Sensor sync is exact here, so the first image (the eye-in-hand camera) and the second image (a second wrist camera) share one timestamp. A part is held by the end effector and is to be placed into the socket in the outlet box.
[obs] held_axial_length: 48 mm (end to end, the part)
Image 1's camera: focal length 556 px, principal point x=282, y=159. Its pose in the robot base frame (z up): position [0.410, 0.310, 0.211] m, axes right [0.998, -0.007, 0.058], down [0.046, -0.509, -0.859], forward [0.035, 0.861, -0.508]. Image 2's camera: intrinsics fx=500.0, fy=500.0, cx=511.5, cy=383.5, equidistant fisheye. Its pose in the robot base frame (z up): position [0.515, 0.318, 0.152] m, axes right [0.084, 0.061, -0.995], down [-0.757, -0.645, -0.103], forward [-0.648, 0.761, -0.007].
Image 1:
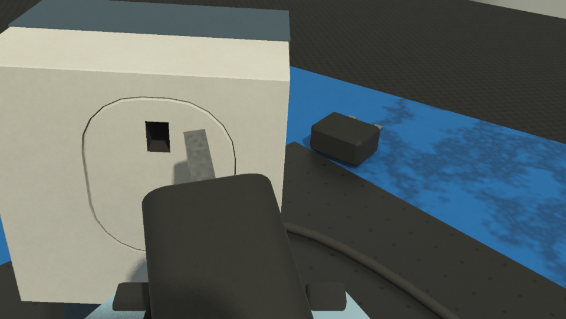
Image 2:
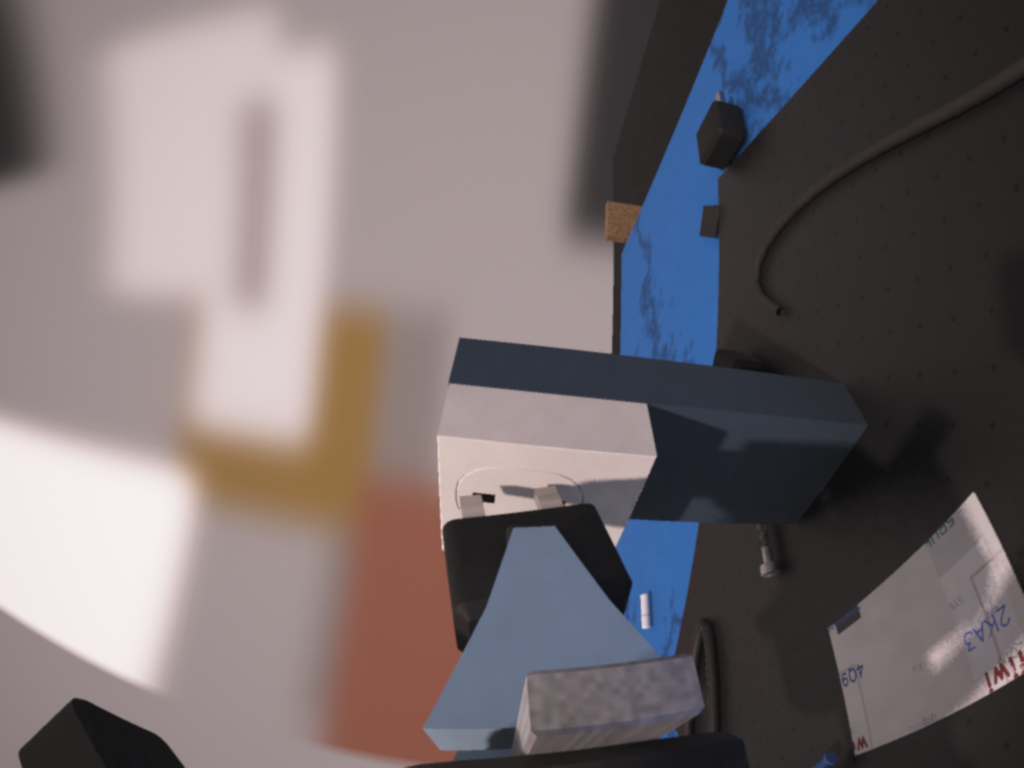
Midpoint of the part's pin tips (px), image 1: x=199, y=180
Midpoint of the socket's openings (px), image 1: x=160, y=182
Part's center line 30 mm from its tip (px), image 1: x=224, y=309
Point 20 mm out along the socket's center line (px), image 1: x=140, y=242
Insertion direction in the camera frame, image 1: [-0.01, -0.51, 0.86]
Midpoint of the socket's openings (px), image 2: x=518, y=501
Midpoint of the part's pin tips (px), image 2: x=507, y=495
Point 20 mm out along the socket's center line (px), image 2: x=515, y=556
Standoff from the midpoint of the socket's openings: 0.0048 m
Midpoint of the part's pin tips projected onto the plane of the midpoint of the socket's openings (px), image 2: x=508, y=482
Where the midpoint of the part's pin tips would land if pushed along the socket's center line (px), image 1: x=202, y=168
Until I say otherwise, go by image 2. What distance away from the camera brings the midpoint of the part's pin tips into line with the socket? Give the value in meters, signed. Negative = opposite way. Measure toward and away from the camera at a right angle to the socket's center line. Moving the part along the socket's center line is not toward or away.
0.0091
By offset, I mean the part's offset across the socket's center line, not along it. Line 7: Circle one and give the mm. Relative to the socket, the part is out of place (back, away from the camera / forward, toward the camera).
Forward, toward the camera, 9.1 mm
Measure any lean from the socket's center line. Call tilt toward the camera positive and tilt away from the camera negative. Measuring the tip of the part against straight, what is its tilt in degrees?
-14°
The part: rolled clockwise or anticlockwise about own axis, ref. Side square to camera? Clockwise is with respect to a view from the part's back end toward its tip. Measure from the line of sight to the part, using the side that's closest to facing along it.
Clockwise
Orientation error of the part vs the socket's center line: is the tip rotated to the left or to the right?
Left
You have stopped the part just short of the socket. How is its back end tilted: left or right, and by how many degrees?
Right, 14°
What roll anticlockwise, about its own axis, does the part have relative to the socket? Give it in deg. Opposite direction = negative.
3
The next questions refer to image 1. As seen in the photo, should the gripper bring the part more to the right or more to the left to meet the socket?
It should bring it more to the left.
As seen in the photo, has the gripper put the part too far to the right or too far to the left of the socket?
It has put it too far to the right.
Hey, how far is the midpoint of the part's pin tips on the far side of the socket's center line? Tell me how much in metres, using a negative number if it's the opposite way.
-0.0061
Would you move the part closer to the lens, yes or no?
No
